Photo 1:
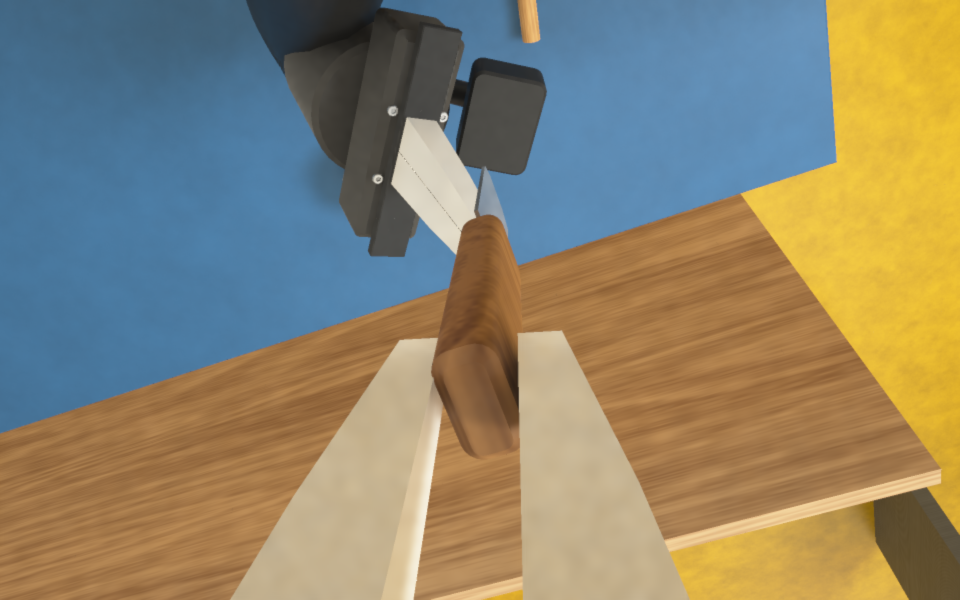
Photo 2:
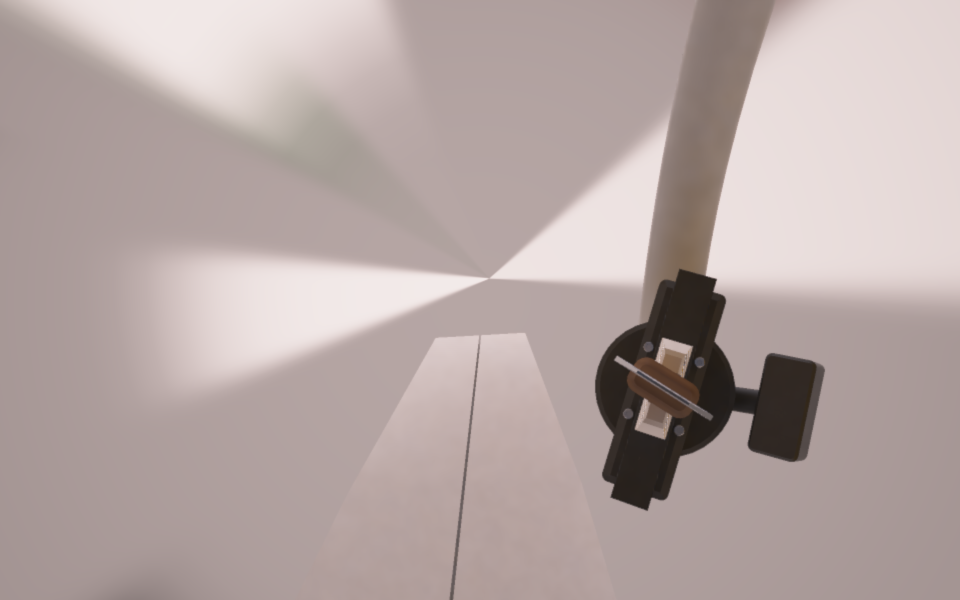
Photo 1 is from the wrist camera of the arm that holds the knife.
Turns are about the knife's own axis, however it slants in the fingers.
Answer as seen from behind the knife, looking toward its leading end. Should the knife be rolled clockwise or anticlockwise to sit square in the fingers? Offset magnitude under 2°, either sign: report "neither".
Clockwise
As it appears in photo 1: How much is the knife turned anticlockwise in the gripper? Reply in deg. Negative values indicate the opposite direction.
15
